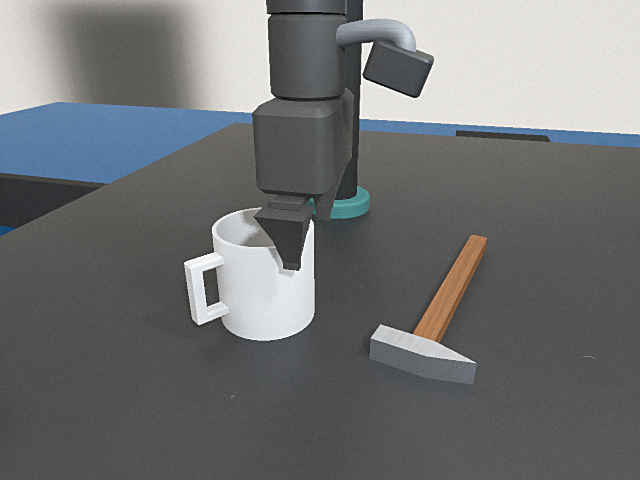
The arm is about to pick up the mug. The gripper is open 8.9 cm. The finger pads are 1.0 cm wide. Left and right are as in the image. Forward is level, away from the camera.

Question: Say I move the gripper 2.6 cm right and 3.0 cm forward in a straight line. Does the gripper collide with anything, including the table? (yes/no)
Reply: no
